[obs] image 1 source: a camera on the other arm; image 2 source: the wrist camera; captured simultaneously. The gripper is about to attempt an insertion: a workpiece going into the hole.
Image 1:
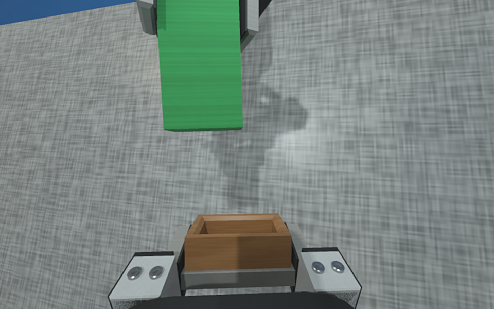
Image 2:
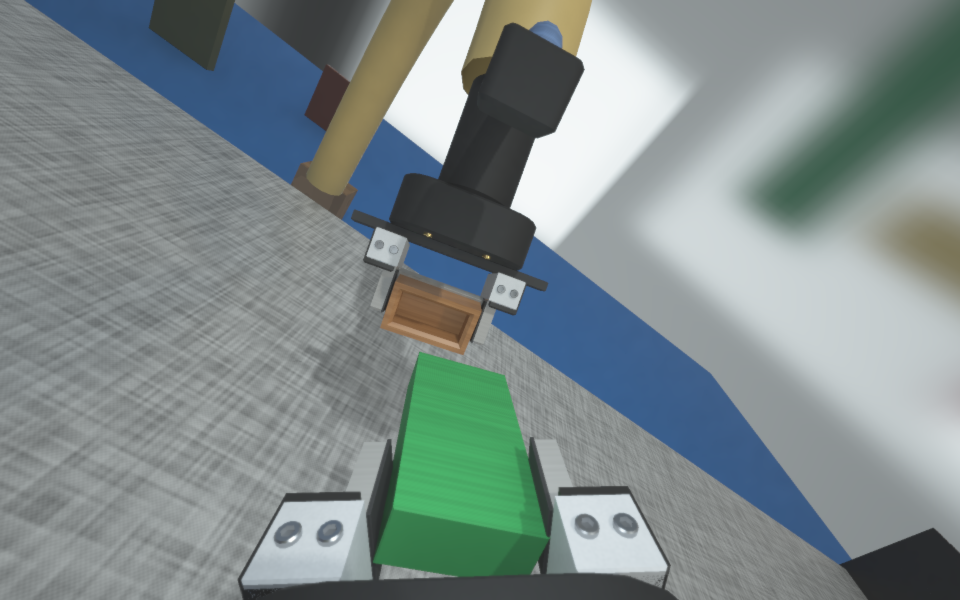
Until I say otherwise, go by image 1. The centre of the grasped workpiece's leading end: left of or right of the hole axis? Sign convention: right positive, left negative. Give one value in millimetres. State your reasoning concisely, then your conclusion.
Tip at [206, 130], hole at [238, 223]
Gap along the axis ≈ 50.9 mm
Pushed straight in, it lands at [207, 222]
Its miss has a component of 31.2 px left
Scale that way ≈ 1.83 px/mm
Offset = 31.2 / 1.83 = 17.0 mm
Final answer: -17.0
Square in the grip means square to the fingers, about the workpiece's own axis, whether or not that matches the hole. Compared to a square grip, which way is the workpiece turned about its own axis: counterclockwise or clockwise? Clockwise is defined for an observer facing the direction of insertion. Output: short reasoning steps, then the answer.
Across its tip, its midline runs from [170, 131] to [241, 129]
Square in the fingers, that would run from [168, 130] to [239, 130]
So it's rolled about 18° clockwise
Final answer: Clockwise
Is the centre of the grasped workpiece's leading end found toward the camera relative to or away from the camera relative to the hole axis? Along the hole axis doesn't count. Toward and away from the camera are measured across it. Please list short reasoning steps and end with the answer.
Image 1: tip at [206, 130], hole at [238, 223]
Image 2: tip at [456, 380], hole at [430, 319]
Let g be the gap along the axis, d the offset away from image 1's camera, and s the offset to the right in image 1
s ≈ -17.0 mm
In image 1 it looks 47.7 mm out along the axis: 0.92 g + 0.39 d + 0.03 s = 47.7
In image 2 it looks 23.5 mm out along the axis: 0.38 g + 0.92 d - 0.03 s = 23.5
Solving: g = 50.7 mm, d = 4.1 mm
Final answer: Away
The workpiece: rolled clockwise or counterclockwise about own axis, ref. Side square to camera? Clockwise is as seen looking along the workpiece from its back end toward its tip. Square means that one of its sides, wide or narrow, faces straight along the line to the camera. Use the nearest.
Clockwise
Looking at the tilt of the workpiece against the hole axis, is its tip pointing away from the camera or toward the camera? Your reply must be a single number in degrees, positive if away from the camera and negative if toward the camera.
+1
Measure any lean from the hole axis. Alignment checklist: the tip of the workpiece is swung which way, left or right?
right
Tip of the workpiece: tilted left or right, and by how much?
Right by 2°
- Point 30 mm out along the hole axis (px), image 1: [238, 168]
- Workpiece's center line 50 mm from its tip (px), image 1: [201, 34]
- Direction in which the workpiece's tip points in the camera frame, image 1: [0.03, 1.00, 0.06]
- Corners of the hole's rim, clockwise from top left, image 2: [401, 292], [469, 316], [458, 345], [391, 322]
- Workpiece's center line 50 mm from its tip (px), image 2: [459, 466]
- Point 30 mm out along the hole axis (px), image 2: [425, 342]
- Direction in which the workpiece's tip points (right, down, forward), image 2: [-0.08, -0.32, 0.95]
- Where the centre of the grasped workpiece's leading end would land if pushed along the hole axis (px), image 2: [458, 333]
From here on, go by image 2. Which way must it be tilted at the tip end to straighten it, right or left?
right
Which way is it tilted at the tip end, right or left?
left
